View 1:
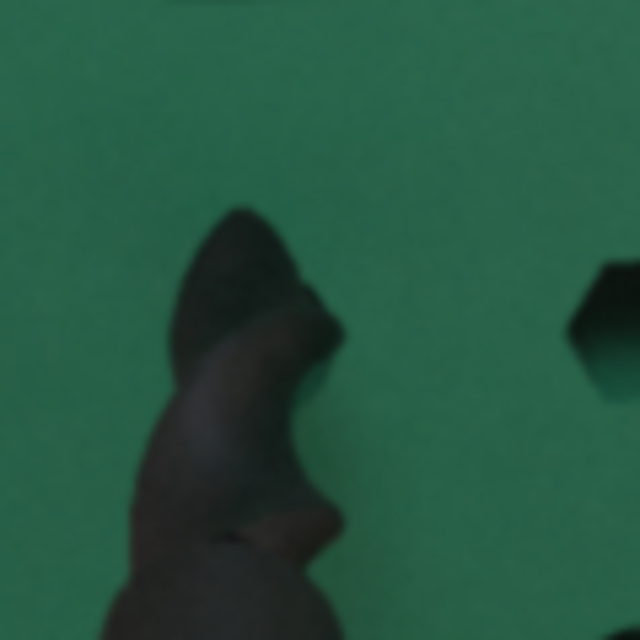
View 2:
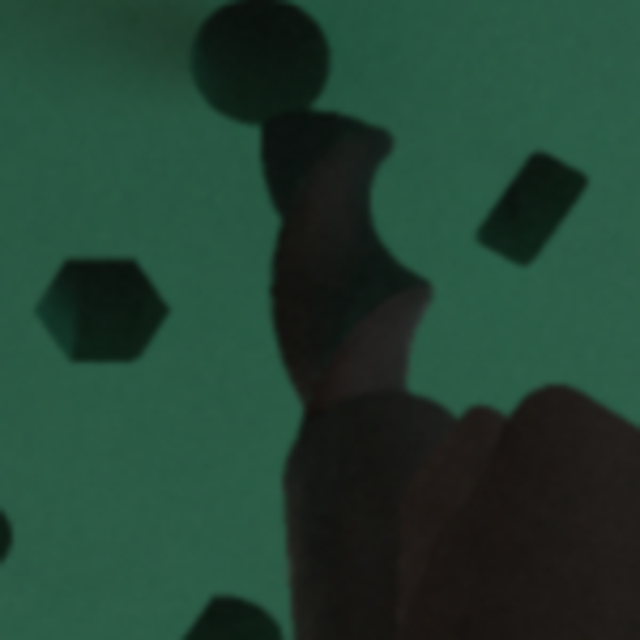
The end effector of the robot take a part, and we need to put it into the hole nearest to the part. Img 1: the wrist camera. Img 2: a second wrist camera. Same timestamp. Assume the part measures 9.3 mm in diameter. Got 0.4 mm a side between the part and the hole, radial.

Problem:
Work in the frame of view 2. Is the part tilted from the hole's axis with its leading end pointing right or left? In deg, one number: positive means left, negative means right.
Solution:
1.8

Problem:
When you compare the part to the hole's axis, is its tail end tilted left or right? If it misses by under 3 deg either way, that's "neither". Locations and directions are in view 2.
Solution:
neither

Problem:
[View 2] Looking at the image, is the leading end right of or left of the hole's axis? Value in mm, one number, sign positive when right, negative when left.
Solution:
4.5

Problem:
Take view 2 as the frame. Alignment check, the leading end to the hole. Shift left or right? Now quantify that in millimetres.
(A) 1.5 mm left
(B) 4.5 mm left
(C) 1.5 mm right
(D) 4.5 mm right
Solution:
B

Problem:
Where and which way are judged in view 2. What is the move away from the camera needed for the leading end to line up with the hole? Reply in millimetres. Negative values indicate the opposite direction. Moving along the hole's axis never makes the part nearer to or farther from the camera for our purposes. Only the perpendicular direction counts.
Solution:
-3.7

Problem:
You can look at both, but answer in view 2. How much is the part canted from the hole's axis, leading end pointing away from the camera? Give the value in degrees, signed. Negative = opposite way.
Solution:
3.3
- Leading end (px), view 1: (264, 280)
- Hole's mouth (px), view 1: (251, 344)
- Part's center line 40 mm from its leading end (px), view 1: (228, 604)
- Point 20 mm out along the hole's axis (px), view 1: (261, 477)
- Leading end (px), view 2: (326, 138)
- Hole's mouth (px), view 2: (260, 61)
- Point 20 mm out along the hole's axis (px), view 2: (258, 183)
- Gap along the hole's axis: 5.5 mm
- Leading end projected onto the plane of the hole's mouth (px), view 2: (324, 107)
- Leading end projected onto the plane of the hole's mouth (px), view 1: (261, 251)
